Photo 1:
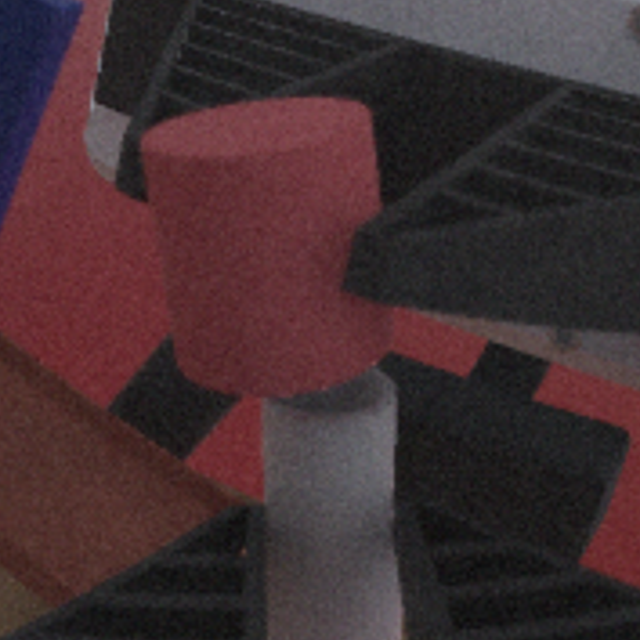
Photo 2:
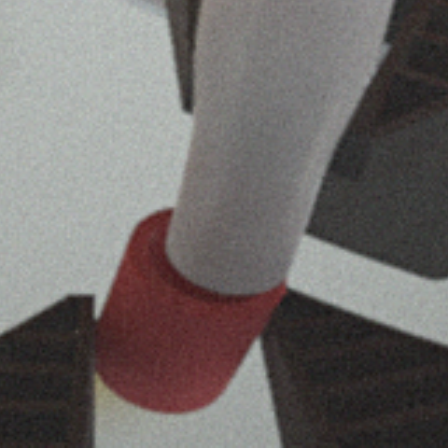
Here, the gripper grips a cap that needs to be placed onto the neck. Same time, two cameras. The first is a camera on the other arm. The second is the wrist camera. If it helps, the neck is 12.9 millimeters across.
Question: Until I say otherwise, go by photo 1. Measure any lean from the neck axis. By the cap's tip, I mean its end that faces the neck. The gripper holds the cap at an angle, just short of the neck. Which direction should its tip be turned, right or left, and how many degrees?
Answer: Left, 7 degrees
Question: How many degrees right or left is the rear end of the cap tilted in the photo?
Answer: 7° left.
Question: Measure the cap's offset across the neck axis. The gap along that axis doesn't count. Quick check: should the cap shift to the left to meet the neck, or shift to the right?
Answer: It should shift to the right.
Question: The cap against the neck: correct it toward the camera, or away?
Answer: away
